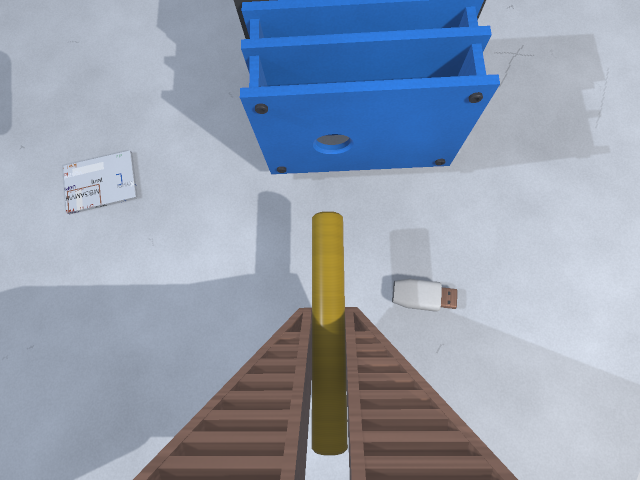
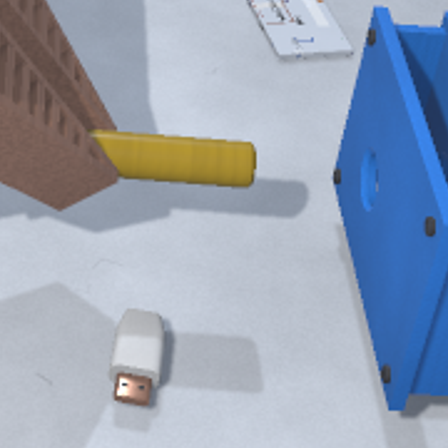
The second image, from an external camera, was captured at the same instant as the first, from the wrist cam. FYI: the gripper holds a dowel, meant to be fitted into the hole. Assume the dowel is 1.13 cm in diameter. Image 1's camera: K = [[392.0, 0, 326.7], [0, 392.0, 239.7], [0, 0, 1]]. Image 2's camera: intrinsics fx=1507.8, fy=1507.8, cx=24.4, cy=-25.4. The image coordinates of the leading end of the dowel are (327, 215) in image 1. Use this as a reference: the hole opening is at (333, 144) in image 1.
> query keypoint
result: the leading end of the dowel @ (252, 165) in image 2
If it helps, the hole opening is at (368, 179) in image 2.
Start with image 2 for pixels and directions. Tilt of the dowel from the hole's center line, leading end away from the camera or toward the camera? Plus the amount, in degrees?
toward, 1 degree
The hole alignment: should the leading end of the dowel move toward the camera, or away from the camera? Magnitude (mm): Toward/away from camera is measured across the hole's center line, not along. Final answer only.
toward, 2.9 mm
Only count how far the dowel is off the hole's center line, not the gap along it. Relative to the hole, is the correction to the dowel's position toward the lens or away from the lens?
Toward the lens
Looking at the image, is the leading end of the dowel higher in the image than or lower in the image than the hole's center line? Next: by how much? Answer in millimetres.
higher, 1.5 mm
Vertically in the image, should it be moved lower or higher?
Lower
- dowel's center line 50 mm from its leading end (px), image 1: (328, 359)
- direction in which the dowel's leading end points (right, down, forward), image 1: [-0.01, -0.97, 0.25]
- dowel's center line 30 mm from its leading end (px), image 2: (130, 155)
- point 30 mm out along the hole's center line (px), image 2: (245, 171)
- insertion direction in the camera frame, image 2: [1.00, 0.06, 0.03]
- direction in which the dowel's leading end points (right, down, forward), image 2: [1.00, 0.08, 0.01]
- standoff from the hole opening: 27.9 mm
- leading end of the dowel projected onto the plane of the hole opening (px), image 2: (365, 172)
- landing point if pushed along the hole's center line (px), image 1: (324, 145)
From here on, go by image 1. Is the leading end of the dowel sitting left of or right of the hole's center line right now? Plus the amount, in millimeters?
left, 3.2 mm
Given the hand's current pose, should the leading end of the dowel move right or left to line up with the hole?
right
